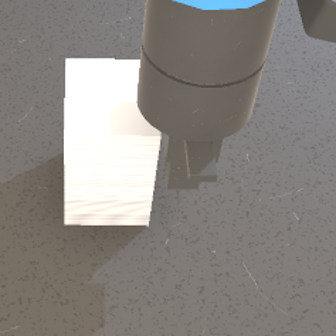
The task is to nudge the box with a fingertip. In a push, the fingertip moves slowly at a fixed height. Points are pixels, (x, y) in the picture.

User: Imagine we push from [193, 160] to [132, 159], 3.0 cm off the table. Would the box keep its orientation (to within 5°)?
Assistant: Yes
